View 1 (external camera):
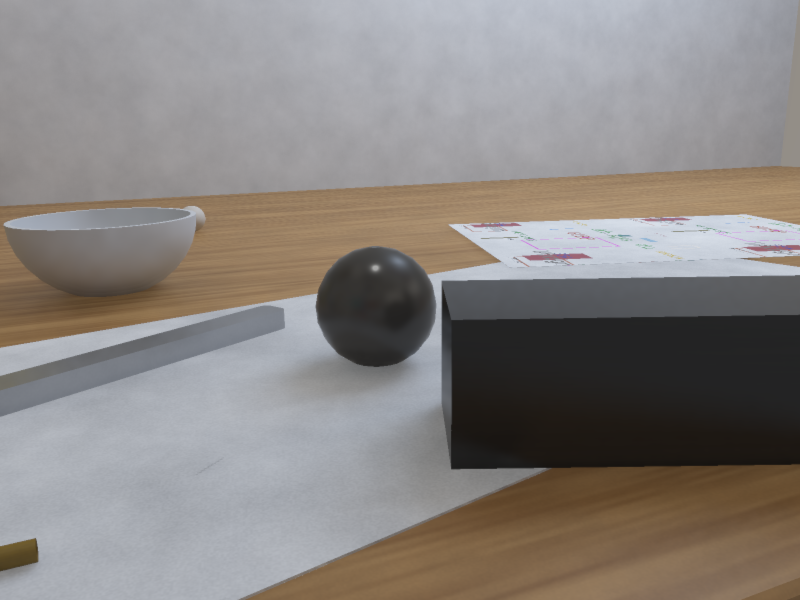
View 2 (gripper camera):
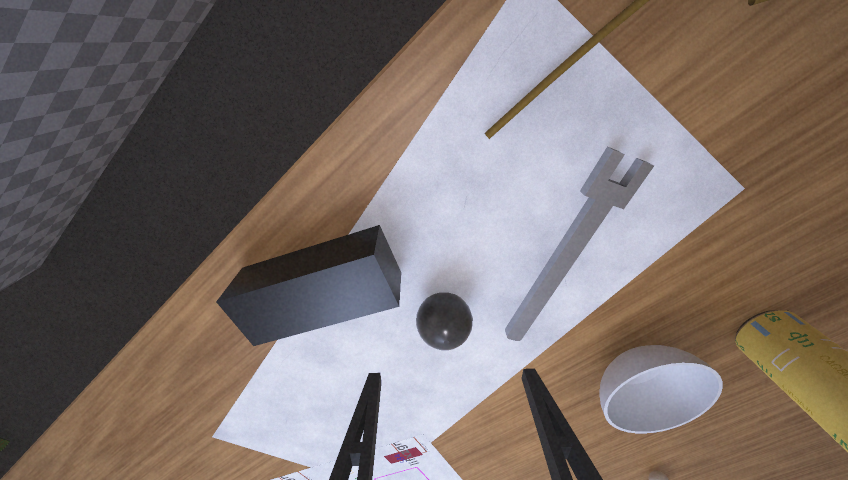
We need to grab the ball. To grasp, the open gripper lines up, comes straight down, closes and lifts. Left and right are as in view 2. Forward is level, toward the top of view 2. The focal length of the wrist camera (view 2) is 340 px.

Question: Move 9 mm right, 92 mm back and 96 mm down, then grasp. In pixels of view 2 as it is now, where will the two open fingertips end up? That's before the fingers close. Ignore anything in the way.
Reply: (410, 350) and (483, 348)

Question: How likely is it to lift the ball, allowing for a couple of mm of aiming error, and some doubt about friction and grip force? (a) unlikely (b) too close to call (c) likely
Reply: a

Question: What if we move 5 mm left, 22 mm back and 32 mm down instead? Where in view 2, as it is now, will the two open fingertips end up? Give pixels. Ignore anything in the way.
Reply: (379, 351) and (489, 349)

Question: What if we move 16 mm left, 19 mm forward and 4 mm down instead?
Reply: (336, 337) and (485, 333)

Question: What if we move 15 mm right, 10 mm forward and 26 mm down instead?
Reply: (418, 314) and (543, 311)

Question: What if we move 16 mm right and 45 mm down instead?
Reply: (419, 303) and (529, 300)

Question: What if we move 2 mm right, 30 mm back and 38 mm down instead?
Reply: (393, 353) and (498, 351)

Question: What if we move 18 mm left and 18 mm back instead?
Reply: (340, 405) and (473, 402)

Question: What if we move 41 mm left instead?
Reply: (279, 379) and (421, 375)

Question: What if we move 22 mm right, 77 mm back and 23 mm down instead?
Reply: (431, 430) and (530, 427)
